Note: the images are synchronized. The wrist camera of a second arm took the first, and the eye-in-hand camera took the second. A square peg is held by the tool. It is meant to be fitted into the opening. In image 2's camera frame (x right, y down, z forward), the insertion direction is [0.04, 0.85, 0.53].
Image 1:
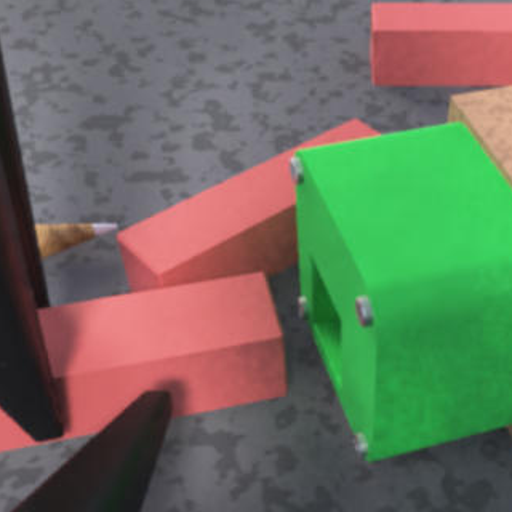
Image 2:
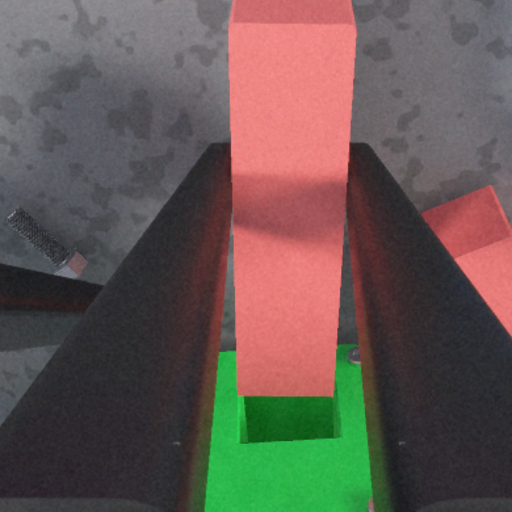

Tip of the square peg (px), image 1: (277, 333)
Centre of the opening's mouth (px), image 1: (326, 322)
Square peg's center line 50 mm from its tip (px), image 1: (67, 372)
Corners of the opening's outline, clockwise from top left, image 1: (311, 255), (340, 320), (340, 388), (313, 324)
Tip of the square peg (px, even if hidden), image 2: (285, 363)
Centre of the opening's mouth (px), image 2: (287, 399)
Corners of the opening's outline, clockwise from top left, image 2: (240, 366), (331, 361), (340, 435), (239, 441)
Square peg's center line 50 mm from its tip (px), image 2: (288, 188)
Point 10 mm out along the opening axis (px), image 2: (286, 370)
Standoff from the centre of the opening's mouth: 12 mm
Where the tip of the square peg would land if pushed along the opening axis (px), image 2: (287, 399)
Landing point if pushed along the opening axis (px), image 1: (326, 322)
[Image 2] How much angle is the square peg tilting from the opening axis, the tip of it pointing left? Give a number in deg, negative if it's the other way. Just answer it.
3
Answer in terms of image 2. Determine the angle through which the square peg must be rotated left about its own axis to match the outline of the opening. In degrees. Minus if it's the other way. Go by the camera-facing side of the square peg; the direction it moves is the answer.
-2
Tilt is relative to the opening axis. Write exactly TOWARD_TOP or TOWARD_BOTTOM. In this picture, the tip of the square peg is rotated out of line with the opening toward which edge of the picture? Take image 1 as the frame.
TOWARD_BOTTOM
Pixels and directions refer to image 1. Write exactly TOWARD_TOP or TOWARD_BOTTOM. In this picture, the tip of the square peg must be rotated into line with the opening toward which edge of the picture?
TOWARD_TOP
